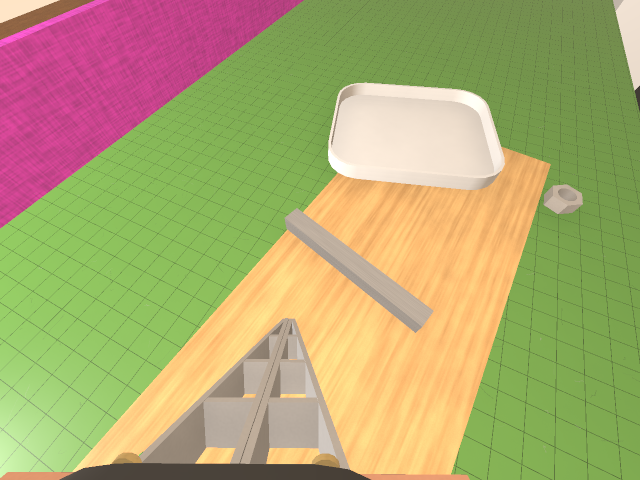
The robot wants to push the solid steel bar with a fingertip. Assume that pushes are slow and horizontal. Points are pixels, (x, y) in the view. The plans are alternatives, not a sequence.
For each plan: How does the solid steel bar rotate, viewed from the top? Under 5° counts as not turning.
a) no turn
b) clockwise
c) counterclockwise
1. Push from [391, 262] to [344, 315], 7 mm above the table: b
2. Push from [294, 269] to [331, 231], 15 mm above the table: b
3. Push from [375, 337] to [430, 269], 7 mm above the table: c
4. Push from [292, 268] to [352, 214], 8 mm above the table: b
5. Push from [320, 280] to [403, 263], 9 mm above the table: c
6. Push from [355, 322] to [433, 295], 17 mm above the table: c
